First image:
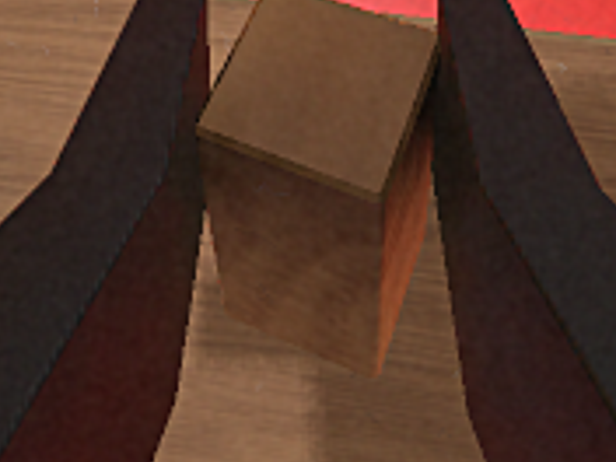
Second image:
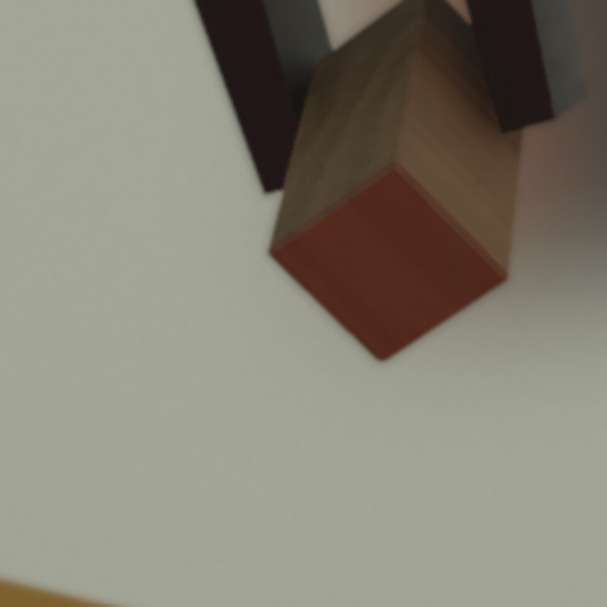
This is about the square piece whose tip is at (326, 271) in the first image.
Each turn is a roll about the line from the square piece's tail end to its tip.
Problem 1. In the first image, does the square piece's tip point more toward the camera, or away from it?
away

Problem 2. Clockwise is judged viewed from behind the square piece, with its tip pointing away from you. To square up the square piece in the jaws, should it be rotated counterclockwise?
yes
